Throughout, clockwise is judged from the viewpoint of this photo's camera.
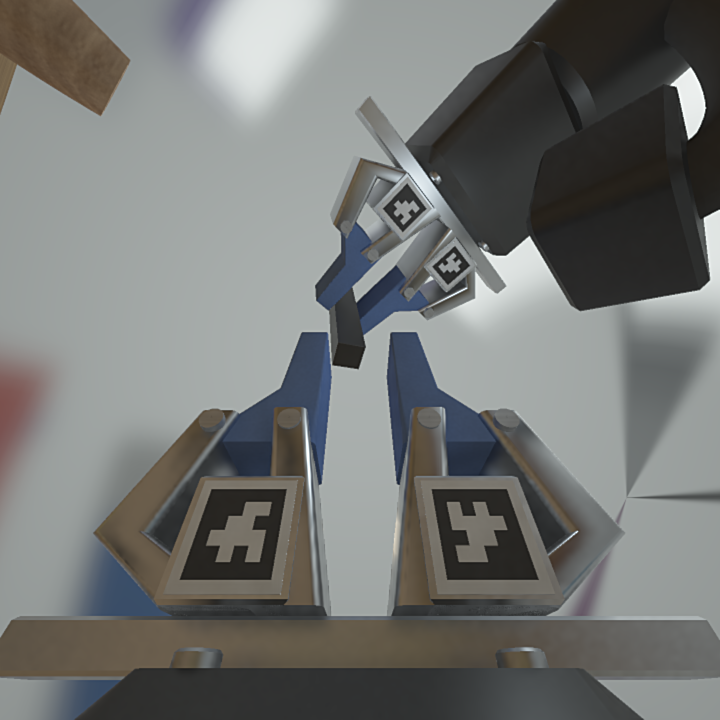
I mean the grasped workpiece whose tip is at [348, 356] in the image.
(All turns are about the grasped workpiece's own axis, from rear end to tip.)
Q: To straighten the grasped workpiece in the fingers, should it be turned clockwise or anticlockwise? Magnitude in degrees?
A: Clockwise, 31°
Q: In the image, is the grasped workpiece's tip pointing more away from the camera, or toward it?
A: Toward
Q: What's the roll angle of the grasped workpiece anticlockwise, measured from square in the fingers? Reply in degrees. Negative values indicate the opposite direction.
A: 31
